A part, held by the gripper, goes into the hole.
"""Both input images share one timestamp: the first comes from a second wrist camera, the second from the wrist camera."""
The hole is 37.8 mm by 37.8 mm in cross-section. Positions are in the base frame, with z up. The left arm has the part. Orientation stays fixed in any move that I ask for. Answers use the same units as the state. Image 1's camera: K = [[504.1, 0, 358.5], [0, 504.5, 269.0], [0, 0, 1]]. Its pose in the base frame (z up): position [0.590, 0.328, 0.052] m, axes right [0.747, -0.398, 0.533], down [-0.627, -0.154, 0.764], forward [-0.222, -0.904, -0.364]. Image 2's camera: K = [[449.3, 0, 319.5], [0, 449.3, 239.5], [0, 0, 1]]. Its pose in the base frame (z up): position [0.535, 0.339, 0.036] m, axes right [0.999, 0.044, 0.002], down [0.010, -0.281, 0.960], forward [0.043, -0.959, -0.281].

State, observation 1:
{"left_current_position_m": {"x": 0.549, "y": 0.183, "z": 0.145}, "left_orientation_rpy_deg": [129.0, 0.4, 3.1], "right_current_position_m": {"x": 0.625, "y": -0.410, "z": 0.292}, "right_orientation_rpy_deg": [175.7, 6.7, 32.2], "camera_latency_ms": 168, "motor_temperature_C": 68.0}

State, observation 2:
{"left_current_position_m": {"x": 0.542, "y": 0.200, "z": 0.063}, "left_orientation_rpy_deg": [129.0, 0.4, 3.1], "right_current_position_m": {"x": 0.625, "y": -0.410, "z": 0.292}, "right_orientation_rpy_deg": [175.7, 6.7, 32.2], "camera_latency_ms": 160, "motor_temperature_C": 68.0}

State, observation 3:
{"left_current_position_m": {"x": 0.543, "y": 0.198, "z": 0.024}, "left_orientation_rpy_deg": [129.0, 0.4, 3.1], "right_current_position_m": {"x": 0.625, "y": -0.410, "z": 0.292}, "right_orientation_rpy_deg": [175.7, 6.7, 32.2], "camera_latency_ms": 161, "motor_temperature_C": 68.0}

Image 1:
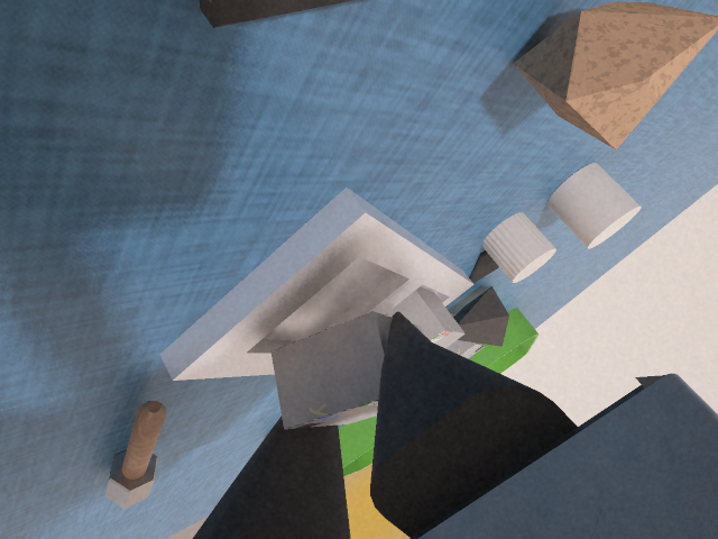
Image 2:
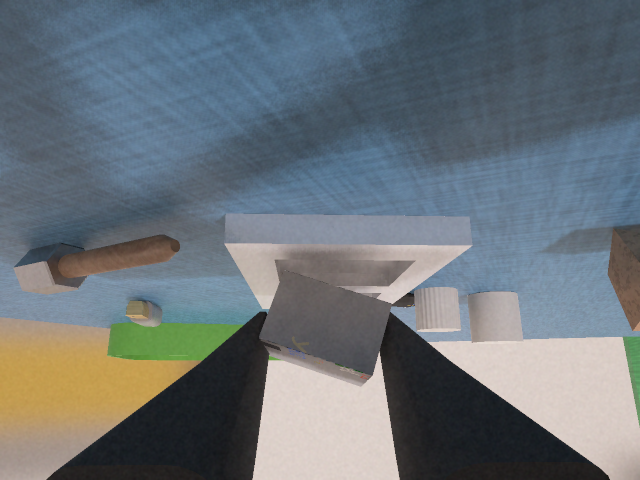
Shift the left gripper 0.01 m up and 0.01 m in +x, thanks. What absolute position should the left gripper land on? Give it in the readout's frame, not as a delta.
{"x": 0.553, "y": 0.198, "z": 0.034}

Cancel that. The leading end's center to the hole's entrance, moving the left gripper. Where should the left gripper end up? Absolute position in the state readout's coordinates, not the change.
{"x": 0.544, "y": 0.200, "z": 0.016}

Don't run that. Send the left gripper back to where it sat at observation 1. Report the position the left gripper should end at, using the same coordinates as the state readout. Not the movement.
{"x": 0.549, "y": 0.183, "z": 0.145}
